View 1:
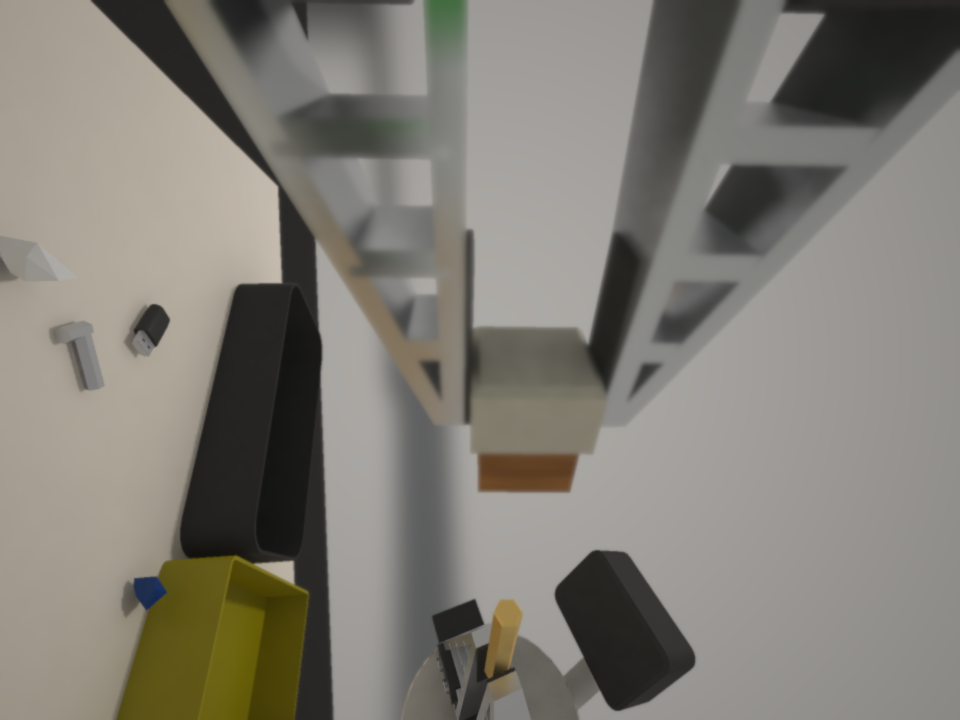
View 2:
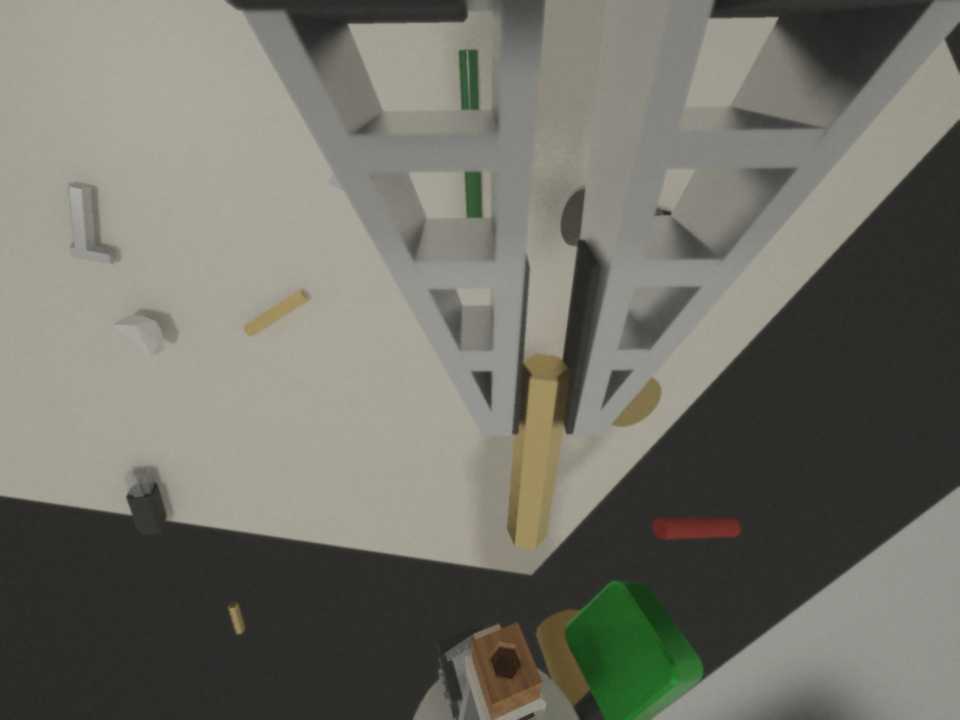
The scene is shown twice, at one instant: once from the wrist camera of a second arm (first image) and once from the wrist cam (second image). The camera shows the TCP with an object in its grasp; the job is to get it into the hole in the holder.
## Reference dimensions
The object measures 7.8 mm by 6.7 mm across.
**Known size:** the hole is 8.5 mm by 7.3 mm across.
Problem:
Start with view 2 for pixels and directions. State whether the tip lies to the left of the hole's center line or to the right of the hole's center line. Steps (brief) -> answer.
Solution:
Tip at [526, 534], hole at [505, 660]
Gap along the axis ≈ 59.1 mm
Pushed straight in, it lands at [512, 665]
Its miss has a component of 7.0 px right
Scale that way ≈ 3.75 px/mm
Offset = 7.0 / 3.75 = 1.9 mm
Answer: Right
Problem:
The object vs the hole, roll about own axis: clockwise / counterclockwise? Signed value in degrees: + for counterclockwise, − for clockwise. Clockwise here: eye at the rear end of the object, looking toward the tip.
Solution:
-1
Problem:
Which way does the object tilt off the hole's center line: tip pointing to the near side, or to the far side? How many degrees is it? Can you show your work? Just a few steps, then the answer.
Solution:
Tip at [526, 534]
30 mm back along its center line: [539, 414]
If it were straight, that would be at [538, 418]
The difference has a component of 4.5 px to the far side
At about 4.22 px/mm, that's 4.5 / 4.22 = 1.1 mm
Its rear end leans asin(1.1 / 30) = 2° that way, so its tip points to the near side
Answer: Near side, 2°
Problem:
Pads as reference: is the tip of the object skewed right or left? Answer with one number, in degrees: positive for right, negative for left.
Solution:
-1
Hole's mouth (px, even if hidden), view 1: [520, 459]
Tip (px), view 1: [508, 611]
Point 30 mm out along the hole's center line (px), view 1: [509, 547]
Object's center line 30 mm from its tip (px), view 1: [499, 659]
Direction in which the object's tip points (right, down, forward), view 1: [0.05, -0.82, -0.58]
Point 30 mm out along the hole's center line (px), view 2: [510, 604]
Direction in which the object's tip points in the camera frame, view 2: [-0.01, 0.85, 0.53]
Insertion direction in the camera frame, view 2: [0.00, 0.83, 0.55]
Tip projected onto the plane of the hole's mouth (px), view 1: [530, 464]
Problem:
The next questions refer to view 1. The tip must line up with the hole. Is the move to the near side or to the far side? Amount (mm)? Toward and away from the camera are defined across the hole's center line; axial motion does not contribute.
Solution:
Far side, 0.8 mm
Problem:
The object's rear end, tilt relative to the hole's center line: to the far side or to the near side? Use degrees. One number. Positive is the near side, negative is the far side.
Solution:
2
